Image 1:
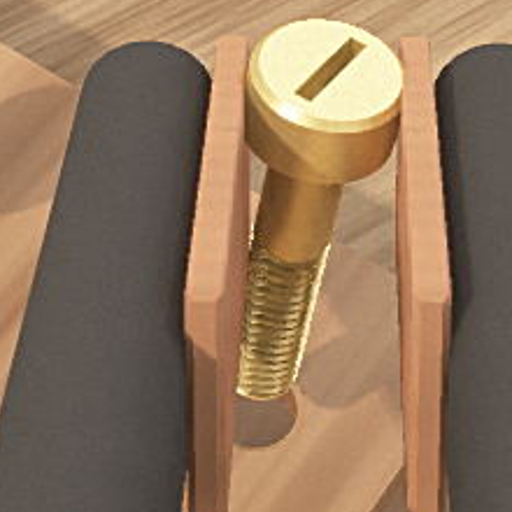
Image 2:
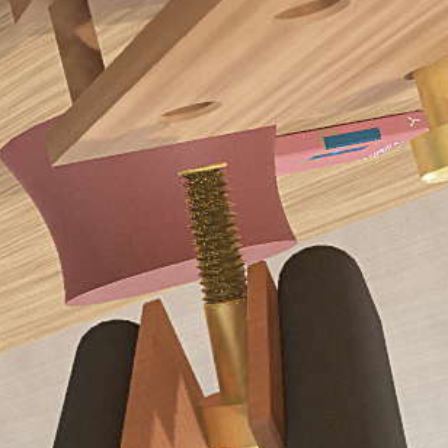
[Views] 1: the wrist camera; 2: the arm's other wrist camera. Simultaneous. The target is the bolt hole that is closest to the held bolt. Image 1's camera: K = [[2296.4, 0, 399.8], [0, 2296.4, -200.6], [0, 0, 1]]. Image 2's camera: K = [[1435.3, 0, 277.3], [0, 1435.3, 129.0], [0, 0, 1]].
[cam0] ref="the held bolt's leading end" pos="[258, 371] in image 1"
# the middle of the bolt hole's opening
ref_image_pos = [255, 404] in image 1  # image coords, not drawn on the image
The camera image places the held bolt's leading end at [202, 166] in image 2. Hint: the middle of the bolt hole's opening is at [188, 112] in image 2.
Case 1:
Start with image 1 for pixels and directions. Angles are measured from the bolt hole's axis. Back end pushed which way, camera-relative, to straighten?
Toward the camera.
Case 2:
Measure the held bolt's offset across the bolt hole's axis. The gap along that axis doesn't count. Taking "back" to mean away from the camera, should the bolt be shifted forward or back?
back
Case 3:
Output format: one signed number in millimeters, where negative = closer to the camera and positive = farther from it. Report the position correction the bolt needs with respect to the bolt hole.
1.0
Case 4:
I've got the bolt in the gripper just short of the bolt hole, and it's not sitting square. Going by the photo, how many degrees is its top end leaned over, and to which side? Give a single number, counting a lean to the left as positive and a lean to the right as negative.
-5°
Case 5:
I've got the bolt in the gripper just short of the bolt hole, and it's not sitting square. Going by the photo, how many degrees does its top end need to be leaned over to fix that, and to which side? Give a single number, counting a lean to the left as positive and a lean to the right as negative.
5°
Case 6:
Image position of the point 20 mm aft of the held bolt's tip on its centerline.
[301, 193]
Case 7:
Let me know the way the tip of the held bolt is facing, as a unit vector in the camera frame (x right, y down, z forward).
[-0.19, 0.80, 0.57]
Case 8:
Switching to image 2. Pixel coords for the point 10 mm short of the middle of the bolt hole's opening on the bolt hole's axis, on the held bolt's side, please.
[210, 194]
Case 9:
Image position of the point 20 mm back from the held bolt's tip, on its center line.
[234, 335]
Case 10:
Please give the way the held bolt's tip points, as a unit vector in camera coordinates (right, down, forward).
[-0.19, -0.98, -0.01]
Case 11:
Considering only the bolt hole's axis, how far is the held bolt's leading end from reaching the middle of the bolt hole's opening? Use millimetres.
6.8 mm
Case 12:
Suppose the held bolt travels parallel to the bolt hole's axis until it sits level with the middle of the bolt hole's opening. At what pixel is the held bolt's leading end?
[187, 111]
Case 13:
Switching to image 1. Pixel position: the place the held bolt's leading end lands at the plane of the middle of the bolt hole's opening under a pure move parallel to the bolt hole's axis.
[254, 415]
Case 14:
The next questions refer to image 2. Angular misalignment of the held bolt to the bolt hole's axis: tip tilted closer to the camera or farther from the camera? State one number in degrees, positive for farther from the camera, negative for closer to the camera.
-10
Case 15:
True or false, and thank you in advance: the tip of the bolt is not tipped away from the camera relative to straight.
True
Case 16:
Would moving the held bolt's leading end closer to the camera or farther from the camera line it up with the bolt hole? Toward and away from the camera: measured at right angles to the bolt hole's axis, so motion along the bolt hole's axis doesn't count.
Farther
